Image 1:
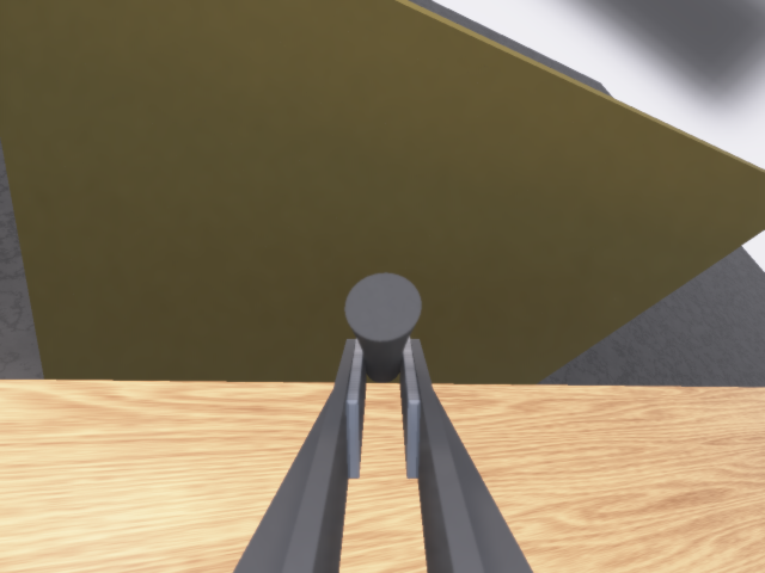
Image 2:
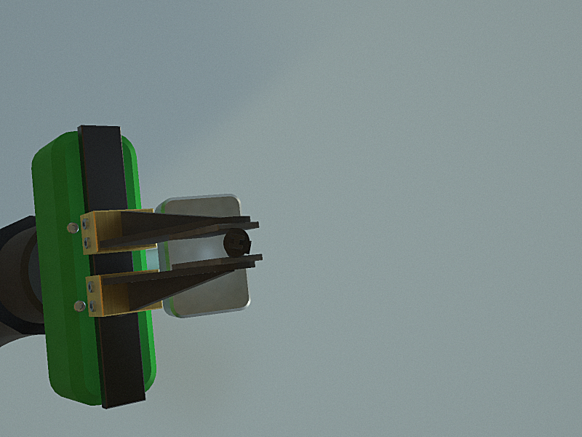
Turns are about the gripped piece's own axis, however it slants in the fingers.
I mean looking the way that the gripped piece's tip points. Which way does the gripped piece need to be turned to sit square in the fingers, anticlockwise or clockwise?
Clockwise

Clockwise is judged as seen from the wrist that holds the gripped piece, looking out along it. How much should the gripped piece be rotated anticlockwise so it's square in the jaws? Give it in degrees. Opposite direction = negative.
-16

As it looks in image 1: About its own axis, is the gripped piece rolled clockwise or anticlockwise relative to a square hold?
Anticlockwise
